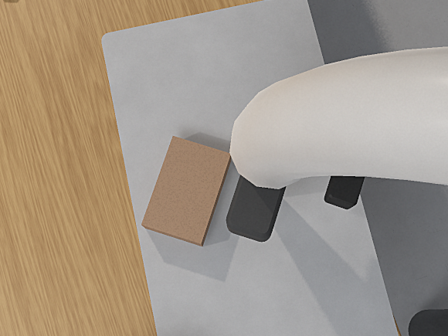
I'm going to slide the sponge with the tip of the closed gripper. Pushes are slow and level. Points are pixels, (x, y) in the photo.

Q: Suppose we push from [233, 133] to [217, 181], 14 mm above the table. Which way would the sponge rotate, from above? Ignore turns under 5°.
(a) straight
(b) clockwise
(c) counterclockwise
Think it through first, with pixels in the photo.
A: In the photo, it goes mostly down.
The center of mass is at [187, 191].
The push's line passes right of the center of mass.
Pushing down, right of the center of mass, turns it clockwise.
Answer: b
